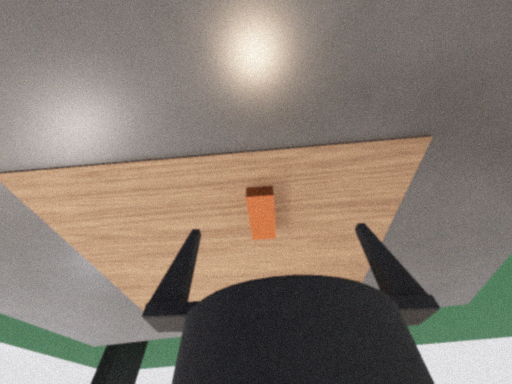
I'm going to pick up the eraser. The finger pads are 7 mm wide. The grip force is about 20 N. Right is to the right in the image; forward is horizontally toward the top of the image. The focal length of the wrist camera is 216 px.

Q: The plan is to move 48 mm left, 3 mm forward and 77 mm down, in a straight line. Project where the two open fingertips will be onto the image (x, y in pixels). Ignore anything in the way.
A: (160, 159) and (268, 154)

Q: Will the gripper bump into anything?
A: Yes.
